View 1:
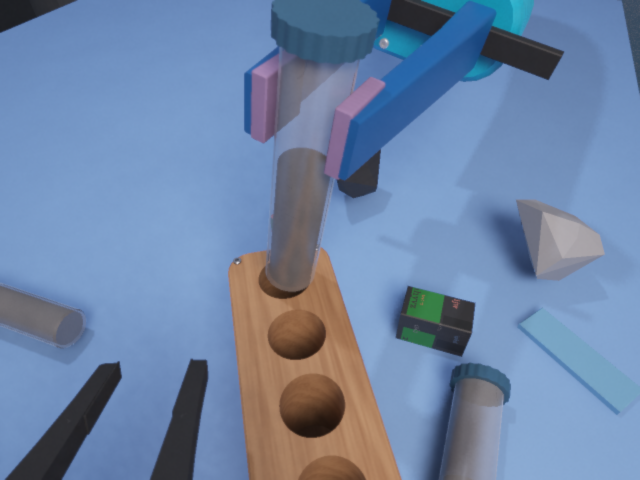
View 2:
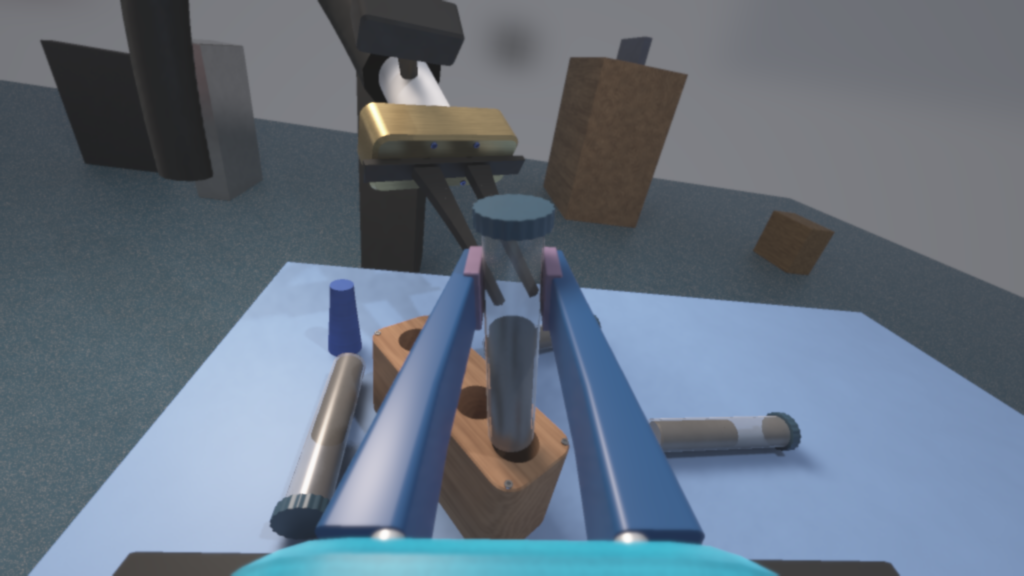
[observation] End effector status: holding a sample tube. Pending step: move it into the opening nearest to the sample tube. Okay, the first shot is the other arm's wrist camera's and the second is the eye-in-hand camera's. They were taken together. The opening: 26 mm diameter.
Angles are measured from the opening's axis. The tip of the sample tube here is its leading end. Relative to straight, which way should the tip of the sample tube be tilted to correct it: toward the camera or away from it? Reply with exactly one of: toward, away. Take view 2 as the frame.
toward
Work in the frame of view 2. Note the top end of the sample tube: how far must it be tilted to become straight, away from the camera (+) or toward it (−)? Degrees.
3°
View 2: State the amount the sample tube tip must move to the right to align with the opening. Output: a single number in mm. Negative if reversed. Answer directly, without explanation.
3.3
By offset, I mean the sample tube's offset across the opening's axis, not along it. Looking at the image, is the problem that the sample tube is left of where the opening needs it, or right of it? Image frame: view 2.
It's left of it.
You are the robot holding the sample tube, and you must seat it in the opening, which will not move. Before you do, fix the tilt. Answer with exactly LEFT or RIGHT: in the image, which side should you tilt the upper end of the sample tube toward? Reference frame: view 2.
RIGHT
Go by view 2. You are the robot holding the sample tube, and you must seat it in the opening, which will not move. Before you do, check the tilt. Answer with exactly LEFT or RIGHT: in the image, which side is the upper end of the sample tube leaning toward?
LEFT
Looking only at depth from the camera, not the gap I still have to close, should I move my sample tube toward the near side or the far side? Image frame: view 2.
Toward the far side.
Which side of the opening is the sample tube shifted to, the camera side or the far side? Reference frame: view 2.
The camera side, 1.1 mm.
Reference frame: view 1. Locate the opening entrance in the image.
(284, 277)
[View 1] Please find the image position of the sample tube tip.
(290, 271)
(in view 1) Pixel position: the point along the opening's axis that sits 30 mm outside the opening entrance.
(280, 235)
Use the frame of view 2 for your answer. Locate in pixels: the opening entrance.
(515, 441)
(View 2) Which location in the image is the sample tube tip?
(510, 433)
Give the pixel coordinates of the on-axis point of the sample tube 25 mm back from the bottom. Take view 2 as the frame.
(511, 398)
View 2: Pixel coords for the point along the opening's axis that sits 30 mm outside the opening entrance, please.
(525, 400)
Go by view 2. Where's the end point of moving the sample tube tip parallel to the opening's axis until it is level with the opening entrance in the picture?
(509, 441)
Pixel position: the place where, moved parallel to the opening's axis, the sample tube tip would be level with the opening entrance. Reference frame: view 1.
(290, 279)
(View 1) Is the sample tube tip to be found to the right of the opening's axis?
yes
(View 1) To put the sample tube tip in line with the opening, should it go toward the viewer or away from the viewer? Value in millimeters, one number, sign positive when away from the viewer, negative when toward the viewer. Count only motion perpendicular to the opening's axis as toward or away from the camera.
1.7
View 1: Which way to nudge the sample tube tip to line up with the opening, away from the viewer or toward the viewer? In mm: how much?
away, 1.7 mm
